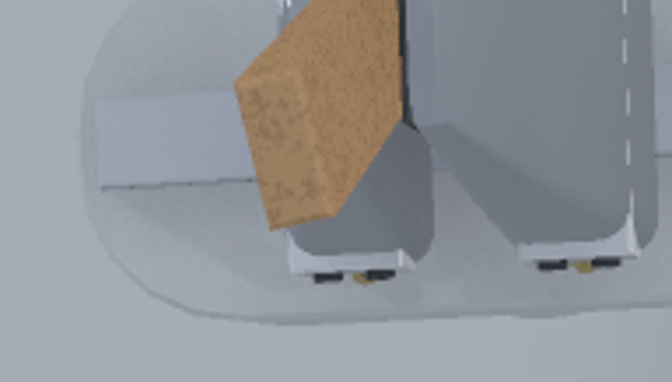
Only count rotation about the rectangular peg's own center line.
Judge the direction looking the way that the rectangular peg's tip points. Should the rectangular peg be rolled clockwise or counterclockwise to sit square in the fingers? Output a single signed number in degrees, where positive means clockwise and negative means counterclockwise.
-9
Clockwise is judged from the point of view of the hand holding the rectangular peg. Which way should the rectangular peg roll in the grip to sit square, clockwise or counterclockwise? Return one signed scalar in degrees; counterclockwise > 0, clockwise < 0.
9
